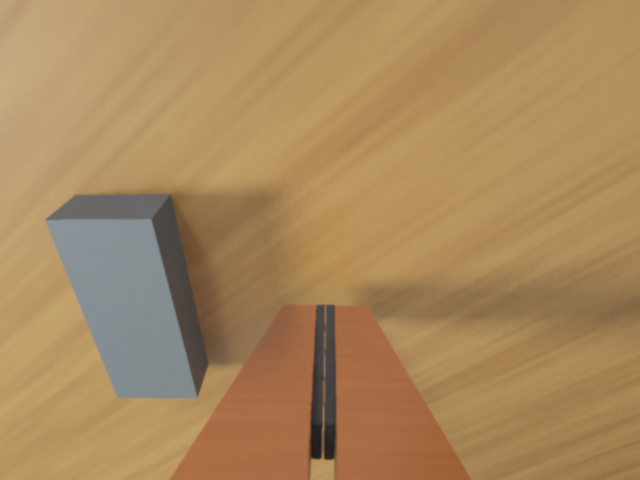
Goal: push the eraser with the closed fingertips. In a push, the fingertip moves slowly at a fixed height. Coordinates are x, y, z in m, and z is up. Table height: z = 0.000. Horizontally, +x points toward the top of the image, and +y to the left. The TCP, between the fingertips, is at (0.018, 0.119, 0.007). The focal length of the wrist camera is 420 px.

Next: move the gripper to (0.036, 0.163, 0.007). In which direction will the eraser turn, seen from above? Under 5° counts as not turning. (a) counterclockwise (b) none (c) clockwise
a
